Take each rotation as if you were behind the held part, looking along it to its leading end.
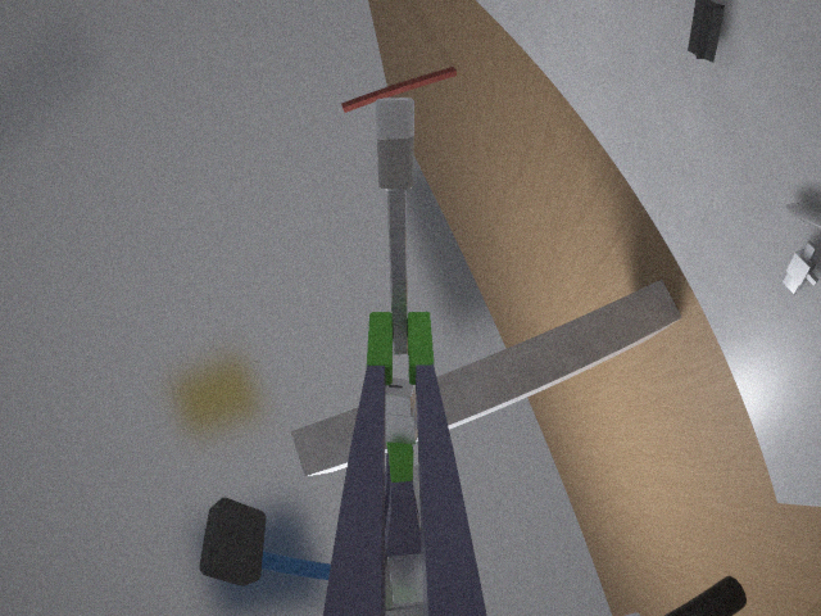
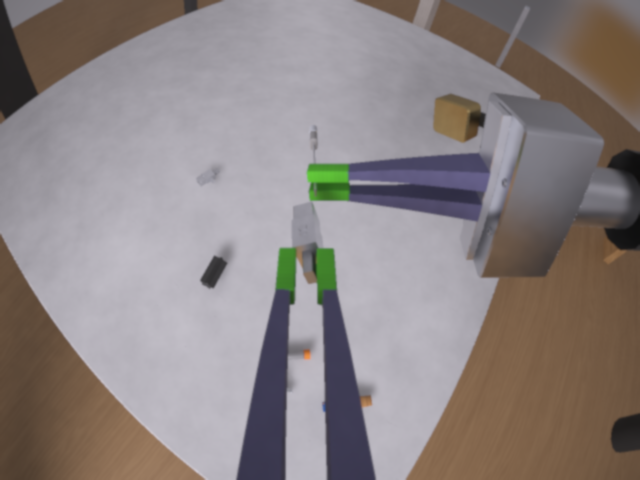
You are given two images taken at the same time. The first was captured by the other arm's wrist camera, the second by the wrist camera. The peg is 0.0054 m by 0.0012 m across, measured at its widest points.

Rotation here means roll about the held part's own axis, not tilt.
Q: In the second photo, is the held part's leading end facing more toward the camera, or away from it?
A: away
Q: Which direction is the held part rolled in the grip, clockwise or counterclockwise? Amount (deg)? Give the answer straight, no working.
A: 17 degrees counterclockwise
